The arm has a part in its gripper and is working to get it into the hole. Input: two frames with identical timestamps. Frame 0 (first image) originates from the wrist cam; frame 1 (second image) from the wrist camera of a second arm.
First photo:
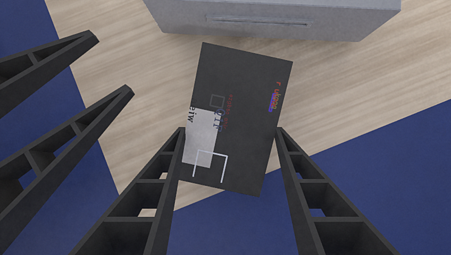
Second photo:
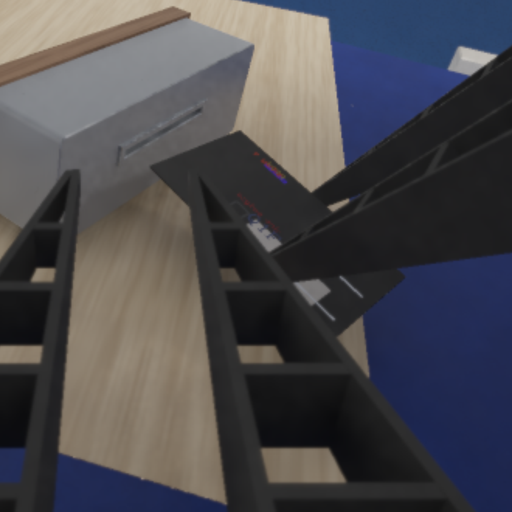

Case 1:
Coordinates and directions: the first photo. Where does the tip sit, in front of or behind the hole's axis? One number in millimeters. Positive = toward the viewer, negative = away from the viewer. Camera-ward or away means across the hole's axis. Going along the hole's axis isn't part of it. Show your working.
The first photo: tip at (247, 51), hole at (258, 23)
The second photo: tip at (197, 147), hole at (166, 130)
Let g be the gap along the axis, d the offset away from the first photo's camera, and s the offset to the right in the first photo
s ≈ -5.7 mm
In the first photo it looks 15.7 mm out along the axis: 0.92 g + 0.38 d + 0.01 s = 15.7
In the second photo it looks 0.4 mm across the axis (down is positive): 0.8 d - 0.61 s = 0.4
Solving: g = 18.7 mm, d = -3.8 mm
Answer: 3.8

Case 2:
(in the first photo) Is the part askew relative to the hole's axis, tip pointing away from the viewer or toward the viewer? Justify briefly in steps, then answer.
If it were straight, the part would be seen about 73° from end-on
It's seen about 85° from end-on
Its back end leans 85 - 73 = 12° away from the viewer, so its tip points toward the viewer
Answer: toward

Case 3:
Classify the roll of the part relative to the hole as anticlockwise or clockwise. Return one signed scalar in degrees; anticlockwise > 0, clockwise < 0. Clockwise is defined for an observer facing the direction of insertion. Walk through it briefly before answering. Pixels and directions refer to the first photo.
Across its tip, its midline runs from (204, 42) to (290, 61)
Matched to the hole, that would run from (204, 42) to (290, 61)
So it's rolled about 0°
Answer: 0

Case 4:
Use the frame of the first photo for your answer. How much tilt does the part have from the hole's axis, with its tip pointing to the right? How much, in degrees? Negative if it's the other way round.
10

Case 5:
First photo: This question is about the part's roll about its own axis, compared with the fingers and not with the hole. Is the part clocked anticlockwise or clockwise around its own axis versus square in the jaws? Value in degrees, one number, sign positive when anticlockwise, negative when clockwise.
2
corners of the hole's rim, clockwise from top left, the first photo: (211, 19), (306, 24), (305, 26), (212, 21)
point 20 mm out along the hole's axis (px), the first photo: (257, 56)
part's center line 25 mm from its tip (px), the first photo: (238, 93)
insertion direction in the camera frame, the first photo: [0.05, -1.00, 0.04]
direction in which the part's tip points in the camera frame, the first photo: [0.21, -0.96, -0.17]
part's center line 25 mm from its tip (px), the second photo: (241, 188)
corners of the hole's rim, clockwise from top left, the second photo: (126, 151), (202, 107), (201, 113), (125, 157)
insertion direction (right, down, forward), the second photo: [-0.78, -0.43, 0.46]
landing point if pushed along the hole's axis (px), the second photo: (159, 128)
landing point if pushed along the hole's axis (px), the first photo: (249, 20)
